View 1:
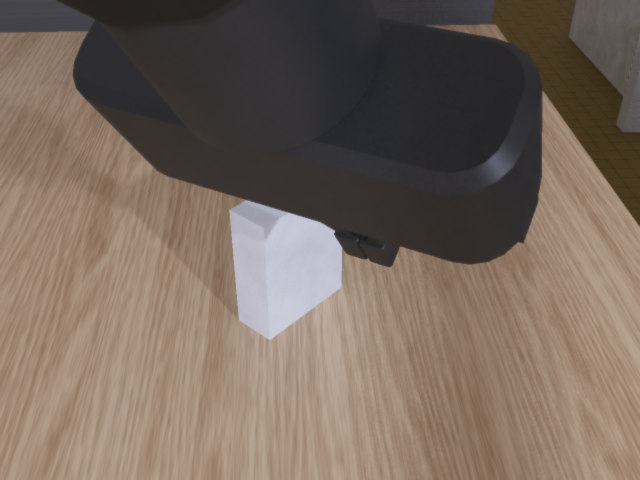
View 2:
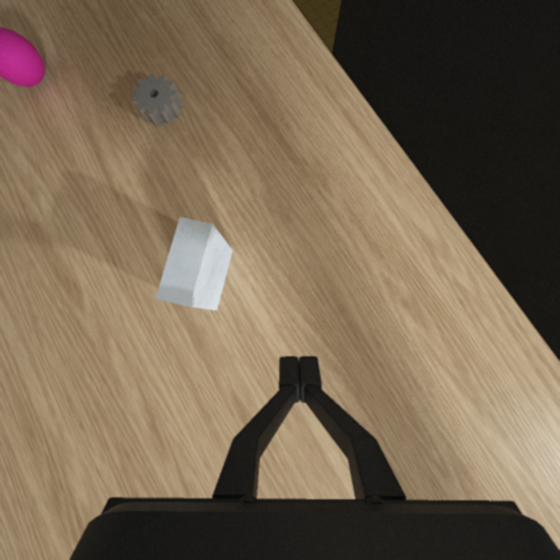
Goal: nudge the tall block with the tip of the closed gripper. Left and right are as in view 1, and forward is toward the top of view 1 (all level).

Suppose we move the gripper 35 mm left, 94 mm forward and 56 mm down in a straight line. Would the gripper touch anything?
Yes.
